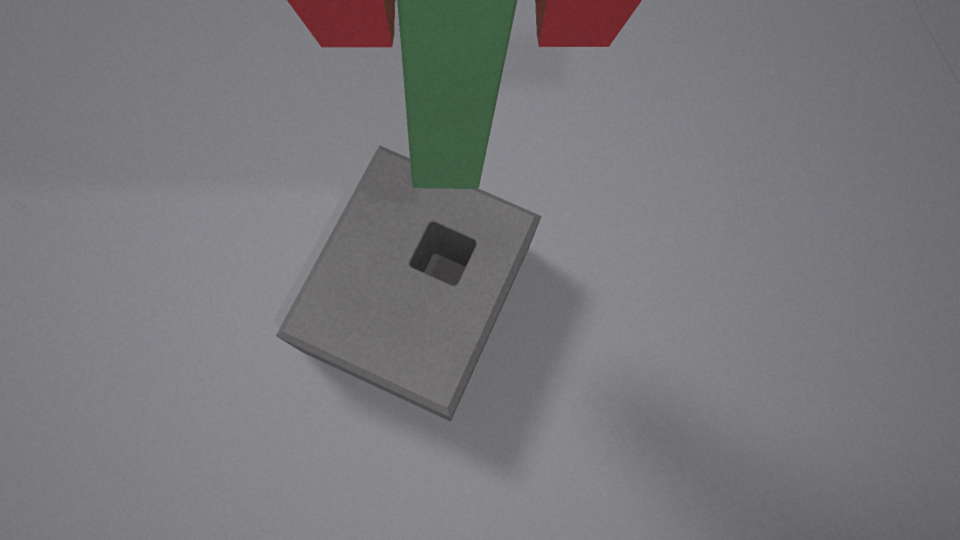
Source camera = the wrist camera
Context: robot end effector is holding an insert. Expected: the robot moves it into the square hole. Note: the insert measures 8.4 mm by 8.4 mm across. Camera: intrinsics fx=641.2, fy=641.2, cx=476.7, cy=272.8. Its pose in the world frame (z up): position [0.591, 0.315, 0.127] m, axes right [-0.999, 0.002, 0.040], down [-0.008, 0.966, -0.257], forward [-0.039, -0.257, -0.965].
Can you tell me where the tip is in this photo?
[445, 157]
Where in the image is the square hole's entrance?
[443, 253]
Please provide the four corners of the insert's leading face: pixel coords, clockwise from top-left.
[412, 125], [478, 126], [479, 189], [411, 188]
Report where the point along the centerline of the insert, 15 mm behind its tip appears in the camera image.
[449, 98]
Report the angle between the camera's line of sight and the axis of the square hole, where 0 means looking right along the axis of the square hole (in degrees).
17
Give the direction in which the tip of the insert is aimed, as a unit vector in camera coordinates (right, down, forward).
[-0.07, 0.23, 0.97]
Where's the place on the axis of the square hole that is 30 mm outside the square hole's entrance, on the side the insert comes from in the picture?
[440, 184]
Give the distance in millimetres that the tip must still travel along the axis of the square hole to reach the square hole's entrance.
31.6 mm
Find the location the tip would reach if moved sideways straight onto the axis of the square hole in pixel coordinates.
[440, 179]
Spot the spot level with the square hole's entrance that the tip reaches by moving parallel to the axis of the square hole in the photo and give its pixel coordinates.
[447, 235]
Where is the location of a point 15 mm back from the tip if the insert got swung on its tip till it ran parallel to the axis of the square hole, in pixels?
[444, 94]
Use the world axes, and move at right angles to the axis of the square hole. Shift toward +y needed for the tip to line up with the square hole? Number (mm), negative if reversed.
3.1
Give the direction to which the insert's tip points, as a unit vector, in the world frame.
[0.03, -0.03, -1.00]
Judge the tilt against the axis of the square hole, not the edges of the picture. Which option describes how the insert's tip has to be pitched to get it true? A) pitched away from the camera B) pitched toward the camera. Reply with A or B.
B
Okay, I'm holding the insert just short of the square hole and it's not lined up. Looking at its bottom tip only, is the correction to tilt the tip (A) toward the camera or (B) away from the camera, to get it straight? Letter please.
A
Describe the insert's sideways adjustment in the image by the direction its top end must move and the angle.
Left, 2°
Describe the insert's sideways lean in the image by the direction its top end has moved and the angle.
Right, 2°
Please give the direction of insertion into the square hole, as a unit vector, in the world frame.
[0.00, 0.00, -1.00]
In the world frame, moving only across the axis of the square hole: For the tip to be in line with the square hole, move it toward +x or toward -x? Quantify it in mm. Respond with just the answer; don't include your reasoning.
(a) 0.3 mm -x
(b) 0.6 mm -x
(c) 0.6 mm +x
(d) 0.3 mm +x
c
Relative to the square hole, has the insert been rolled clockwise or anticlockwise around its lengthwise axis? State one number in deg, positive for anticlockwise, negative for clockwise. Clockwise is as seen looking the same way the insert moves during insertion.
25
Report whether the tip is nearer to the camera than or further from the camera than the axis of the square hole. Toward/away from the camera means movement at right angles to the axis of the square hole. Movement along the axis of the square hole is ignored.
further
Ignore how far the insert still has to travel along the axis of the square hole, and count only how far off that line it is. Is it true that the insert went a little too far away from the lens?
Yes
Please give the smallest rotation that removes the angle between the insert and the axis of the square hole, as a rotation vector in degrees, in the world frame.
[2, 2, 0]
